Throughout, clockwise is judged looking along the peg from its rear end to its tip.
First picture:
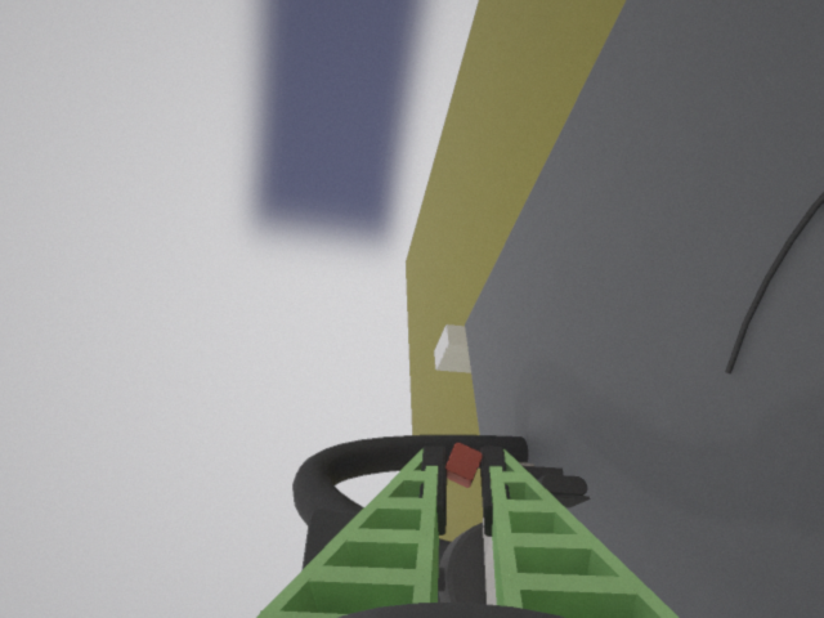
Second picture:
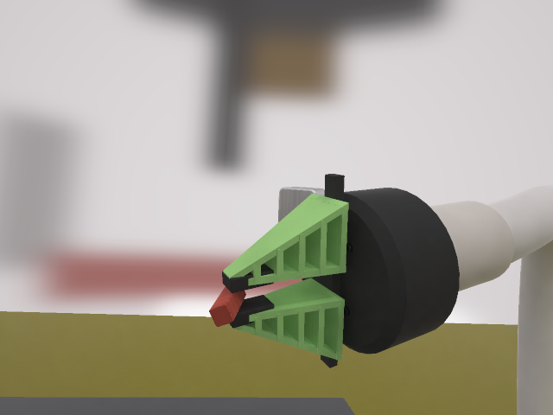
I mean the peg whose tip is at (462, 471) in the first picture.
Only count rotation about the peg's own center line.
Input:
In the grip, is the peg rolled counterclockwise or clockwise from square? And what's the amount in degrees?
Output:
23 deg clockwise
